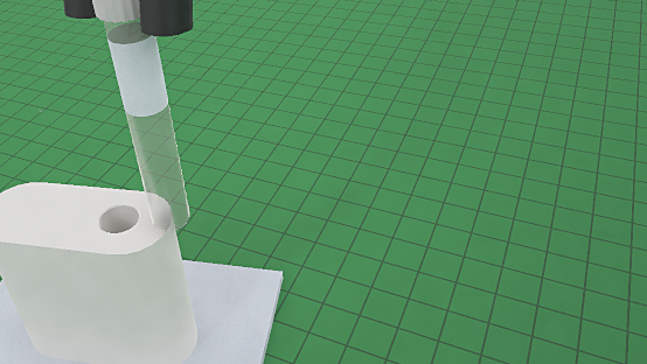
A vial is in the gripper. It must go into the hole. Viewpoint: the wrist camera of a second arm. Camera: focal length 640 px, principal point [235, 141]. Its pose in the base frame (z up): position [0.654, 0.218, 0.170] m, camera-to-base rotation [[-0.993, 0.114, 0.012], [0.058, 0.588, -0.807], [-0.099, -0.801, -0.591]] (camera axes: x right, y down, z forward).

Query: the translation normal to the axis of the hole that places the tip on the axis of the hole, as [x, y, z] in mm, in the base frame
[14.5, -3.6, 0.0]

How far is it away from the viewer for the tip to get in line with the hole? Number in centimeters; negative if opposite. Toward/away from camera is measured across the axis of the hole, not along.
0.67

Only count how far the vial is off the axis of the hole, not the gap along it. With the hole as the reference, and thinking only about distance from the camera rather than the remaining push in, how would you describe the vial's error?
Closer to the camera than the target

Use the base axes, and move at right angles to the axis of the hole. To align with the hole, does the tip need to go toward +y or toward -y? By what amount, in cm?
0.36 cm -y

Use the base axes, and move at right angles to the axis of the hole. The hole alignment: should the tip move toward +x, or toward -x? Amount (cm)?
1.45 cm +x

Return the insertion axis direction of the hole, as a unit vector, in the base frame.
[0.00, 0.00, -1.00]

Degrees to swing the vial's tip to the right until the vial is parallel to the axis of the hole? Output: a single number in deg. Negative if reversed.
0
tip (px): [171, 219]
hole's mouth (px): [118, 218]
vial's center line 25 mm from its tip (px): [155, 143]
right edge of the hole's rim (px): [138, 212]
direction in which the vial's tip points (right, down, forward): [0.10, 0.80, 0.59]
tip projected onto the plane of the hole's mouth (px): [171, 221]
